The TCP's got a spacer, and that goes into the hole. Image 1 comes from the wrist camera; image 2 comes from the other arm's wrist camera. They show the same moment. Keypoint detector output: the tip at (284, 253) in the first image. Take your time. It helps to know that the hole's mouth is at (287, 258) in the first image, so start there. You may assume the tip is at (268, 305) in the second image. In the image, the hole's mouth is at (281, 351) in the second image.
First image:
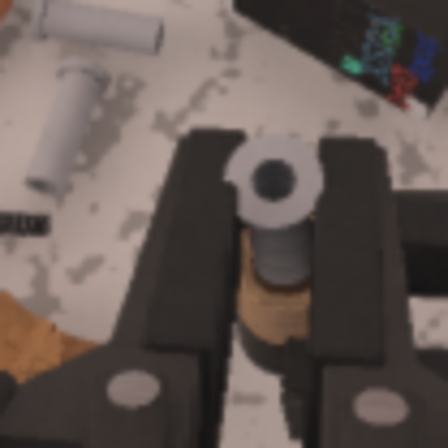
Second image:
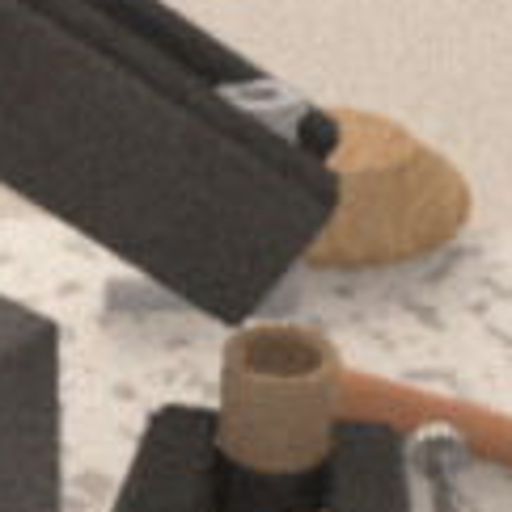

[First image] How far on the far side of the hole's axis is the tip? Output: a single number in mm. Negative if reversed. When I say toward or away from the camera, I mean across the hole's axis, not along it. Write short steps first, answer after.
The first image: tip at (284, 253), hole at (287, 258)
The second image: tip at (268, 305), hole at (281, 351)
Let g be the gap along the axis, d the offset away from the first image's camera, and s the offset to the right in the first image
s ≈ -0.5 mm
In the first image it looks 0.6 mm out along the axis: 0.4 g + 0.92 d = 0.6
In the second image it looks 5.3 mm out along the axis: 0.85 g + 0.02 d - 0.52 s = 5.3
Solving: g = 6.0 mm, d = -1.9 mm
So: -1.9

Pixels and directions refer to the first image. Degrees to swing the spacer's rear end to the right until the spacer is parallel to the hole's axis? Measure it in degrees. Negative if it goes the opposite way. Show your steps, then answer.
Tip at (284, 253)
20 mm back along its center line: (276, 200)
If it were straight, that would be at (285, 183)
The difference has a component of 8.8 px to the left
At about 8.4 px/mm, that's 8.8 / 8.4 = 1.0 mm
Its rear end leans asin(1.0 / 20) = 3° that way, so its tip points to the right
So: 3

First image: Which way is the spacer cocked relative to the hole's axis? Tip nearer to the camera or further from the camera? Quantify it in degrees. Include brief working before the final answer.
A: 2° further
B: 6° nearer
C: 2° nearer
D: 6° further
Tip at (284, 253)
20 mm back along its center line: (276, 200)
If it were straight, that would be at (285, 183)
The difference has a component of 17.2 px nearer to the camera
At about 7.69 px/mm, that's 17.2 / 7.69 = 2.2 mm
Its rear end leans asin(2.2 / 20) = 6° that way, so its tip points further from the camera
So: D
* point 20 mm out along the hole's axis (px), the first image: (289, 191)
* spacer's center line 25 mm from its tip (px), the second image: (258, 111)
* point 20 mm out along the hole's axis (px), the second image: (293, 205)
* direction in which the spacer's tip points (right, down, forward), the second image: [0.05, 0.93, 0.37]
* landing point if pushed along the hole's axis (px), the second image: (265, 348)
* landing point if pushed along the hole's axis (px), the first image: (283, 271)
